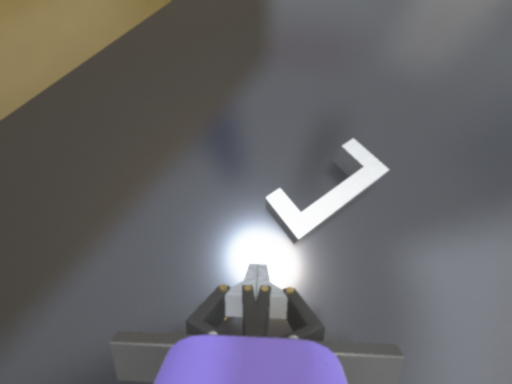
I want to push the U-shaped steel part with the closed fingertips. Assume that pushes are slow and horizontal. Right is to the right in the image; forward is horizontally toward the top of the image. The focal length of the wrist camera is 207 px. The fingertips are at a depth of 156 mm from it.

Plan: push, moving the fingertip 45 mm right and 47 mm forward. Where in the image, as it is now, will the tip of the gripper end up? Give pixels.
(311, 212)

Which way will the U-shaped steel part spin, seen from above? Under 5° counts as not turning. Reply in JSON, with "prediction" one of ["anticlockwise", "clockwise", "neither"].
{"prediction": "neither"}
